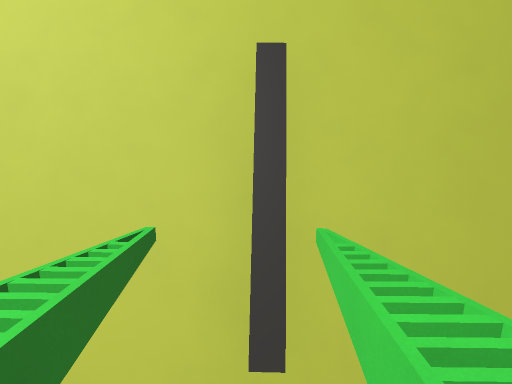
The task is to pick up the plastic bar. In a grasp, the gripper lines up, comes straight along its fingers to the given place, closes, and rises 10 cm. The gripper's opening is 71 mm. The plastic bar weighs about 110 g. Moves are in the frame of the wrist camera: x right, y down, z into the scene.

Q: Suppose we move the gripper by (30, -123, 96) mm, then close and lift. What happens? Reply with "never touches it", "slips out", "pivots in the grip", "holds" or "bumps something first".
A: holds

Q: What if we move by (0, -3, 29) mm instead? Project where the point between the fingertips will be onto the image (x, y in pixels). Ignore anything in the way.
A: (239, 221)

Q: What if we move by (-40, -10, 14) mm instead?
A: (154, 210)
